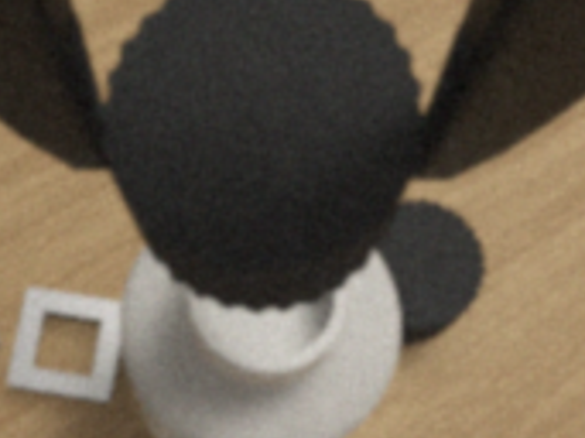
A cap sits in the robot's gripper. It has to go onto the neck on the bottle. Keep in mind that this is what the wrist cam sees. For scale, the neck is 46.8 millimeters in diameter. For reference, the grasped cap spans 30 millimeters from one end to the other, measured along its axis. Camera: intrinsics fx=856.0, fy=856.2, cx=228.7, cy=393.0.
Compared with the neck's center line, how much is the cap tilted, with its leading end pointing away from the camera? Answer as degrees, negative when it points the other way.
5

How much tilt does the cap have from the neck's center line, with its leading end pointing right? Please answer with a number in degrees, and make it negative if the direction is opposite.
4

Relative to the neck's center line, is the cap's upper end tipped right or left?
left

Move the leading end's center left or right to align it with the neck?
right

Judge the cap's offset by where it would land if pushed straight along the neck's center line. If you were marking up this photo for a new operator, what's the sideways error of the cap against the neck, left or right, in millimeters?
Left, 7 mm
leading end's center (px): (263, 182)
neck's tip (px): (269, 293)
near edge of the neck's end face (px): (251, 368)
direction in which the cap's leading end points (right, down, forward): [0.05, 0.12, 0.99]

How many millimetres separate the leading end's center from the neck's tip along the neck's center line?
Can't tell exactly from this far: roughly 68 to 93 mm. A closer look would help.
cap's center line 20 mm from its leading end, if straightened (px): (271, 134)
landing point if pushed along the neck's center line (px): (243, 292)
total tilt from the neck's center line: 6°
